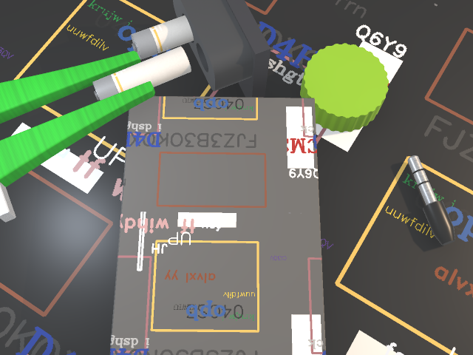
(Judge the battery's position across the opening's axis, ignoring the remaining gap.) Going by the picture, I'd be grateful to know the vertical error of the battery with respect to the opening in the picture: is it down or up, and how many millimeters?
Up, 2.4 mm
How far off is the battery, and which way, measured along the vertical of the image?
2.4 mm toward the top
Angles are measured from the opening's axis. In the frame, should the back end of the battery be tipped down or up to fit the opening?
up
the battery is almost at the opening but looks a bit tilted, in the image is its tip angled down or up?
its tip is angled up.
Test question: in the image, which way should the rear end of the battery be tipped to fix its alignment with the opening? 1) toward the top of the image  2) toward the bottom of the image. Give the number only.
1
